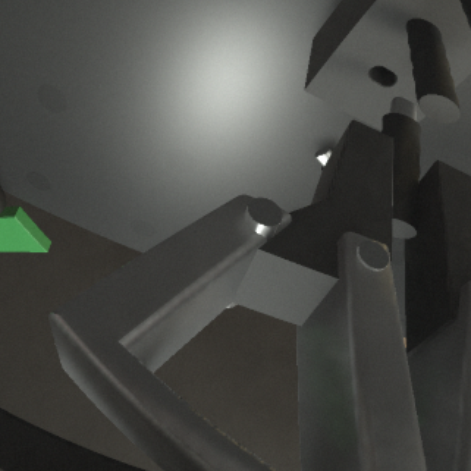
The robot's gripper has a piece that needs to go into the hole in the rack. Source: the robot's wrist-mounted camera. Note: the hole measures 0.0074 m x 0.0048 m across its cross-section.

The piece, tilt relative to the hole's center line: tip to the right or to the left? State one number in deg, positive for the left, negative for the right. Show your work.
Tip at [403, 104]
30 mm back along its center line: [396, 203]
If it were straight, that would be at [413, 203]
The difference has a component of 17.7 px to the left
At about 5.14 px/mm, that's 17.7 / 5.14 = 3.4 mm
Its back end leans asin(3.4 / 30) = 7° that way, so its tip points to the right
So: -7
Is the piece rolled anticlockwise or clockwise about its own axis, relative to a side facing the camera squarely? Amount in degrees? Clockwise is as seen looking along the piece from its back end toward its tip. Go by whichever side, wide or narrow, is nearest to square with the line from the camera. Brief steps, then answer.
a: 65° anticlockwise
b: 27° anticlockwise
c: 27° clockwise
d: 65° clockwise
Across its tip, its midline runs from [391, 99] to [414, 110]
Square to the camera, that would run from [390, 103] to [416, 105]
So it's rolled about 27° clockwise
So: c
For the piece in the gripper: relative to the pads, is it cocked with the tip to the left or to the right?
Left
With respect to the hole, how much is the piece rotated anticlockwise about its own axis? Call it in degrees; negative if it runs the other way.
8
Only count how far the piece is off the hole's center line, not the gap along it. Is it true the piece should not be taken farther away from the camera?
Yes
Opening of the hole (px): [382, 76]
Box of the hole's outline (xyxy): [369, 66, 396, 86]
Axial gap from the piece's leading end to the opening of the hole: 8.3 mm
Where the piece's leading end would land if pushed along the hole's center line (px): [401, 84]
